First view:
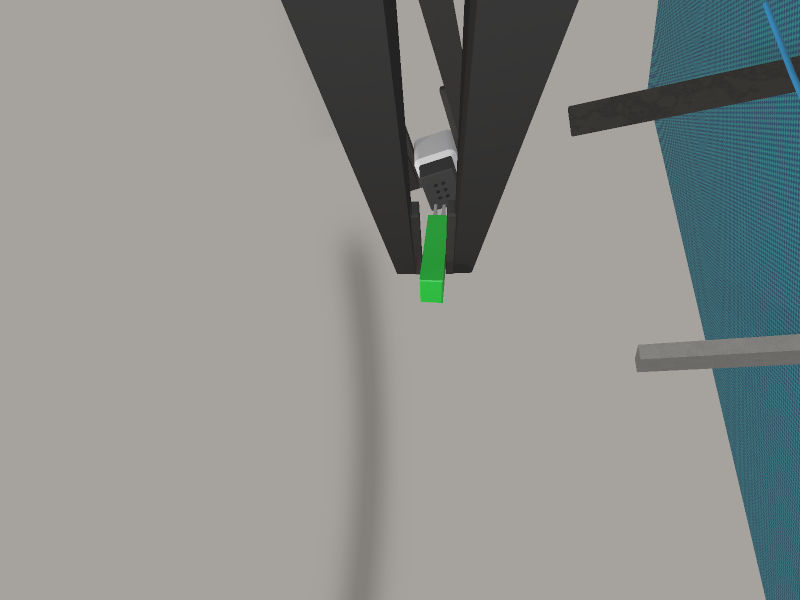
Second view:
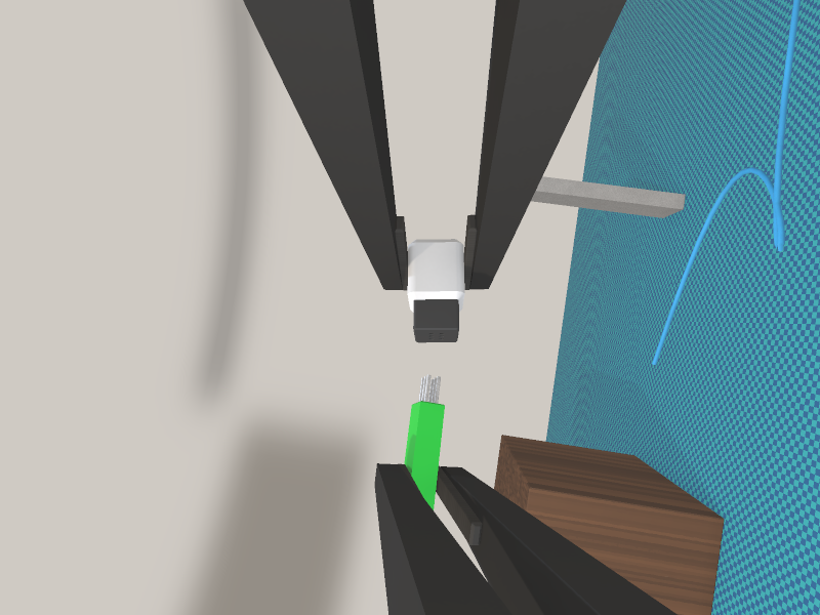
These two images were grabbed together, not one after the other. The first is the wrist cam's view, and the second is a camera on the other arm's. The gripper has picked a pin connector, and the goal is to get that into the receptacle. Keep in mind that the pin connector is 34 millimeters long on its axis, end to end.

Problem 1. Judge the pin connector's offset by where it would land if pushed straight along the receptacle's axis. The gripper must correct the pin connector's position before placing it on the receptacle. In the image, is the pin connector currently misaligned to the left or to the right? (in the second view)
To the left

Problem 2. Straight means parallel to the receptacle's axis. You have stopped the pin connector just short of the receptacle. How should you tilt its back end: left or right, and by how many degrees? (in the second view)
Right, 6.8°
